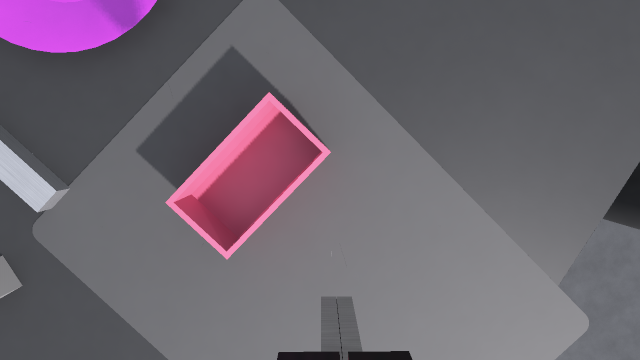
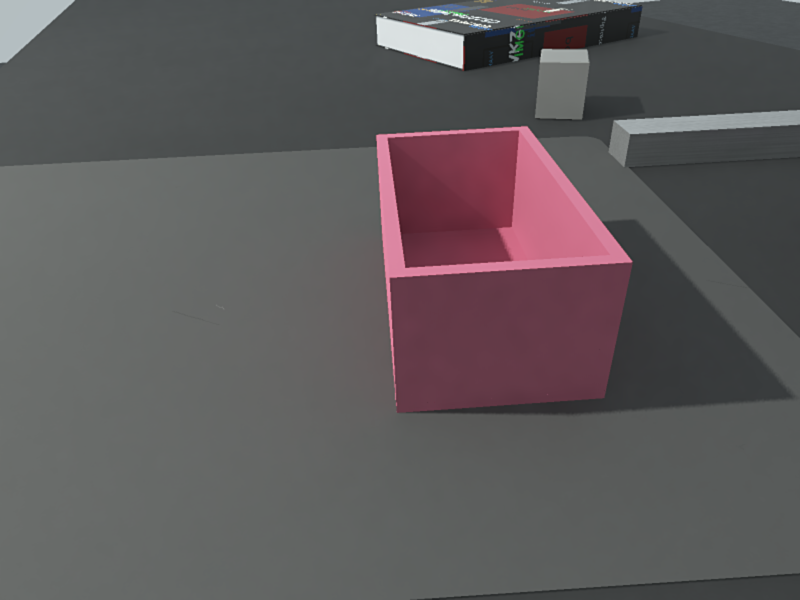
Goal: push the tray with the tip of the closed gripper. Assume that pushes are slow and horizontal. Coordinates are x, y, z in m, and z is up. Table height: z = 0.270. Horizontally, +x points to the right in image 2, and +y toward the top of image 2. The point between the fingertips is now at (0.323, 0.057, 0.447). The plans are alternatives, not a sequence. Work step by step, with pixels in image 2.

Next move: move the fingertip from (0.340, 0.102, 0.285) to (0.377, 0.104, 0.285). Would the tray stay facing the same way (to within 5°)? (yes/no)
Center of mass: (472, 257)
Path: (333, 227) to (429, 221)
Looking along the push, its line passes 0.034 m left of the center of mass.
Pushing on the left turns it clockwise.
Answer: no

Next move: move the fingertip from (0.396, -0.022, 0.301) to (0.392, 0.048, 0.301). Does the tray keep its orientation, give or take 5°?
Center of mass: (472, 257)
Path: (554, 437) to (486, 257)
The line of the push goes through the center of mass.
That leaves almost no lever to turn it.
Answer: Yes
